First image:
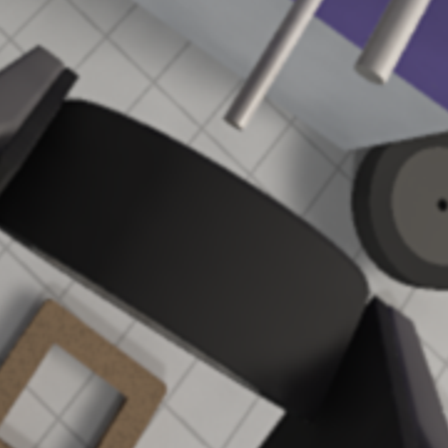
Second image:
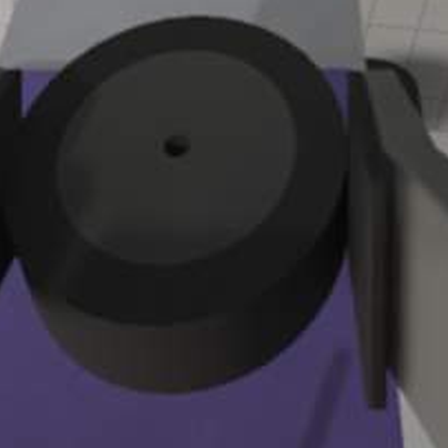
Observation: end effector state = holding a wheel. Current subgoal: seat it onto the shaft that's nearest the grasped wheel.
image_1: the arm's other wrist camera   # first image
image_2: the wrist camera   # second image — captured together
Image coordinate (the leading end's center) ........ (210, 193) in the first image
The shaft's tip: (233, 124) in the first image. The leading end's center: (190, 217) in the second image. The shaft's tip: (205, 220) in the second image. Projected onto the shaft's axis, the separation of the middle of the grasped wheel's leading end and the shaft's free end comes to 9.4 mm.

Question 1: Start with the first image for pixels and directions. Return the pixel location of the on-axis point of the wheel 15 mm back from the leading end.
(143, 316)
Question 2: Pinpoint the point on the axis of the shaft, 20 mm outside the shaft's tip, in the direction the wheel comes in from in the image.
(144, 269)
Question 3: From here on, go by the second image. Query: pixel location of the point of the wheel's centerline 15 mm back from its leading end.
(177, 146)
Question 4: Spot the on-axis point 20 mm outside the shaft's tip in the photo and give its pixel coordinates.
(196, 130)
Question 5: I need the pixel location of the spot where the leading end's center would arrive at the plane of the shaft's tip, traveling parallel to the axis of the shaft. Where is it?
(194, 258)
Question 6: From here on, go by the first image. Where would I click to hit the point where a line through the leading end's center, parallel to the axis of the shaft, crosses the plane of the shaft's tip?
(251, 125)
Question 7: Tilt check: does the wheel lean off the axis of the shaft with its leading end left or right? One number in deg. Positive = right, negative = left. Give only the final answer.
-2
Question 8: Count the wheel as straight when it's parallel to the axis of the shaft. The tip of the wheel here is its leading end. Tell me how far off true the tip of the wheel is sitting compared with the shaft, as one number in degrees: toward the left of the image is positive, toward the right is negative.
2°
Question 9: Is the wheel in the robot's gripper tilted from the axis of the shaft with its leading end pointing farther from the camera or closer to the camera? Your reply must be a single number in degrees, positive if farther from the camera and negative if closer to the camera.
0
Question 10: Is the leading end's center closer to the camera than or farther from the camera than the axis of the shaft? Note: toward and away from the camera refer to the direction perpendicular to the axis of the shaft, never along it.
Closer
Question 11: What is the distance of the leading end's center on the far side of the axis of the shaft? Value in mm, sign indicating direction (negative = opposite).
-5.2
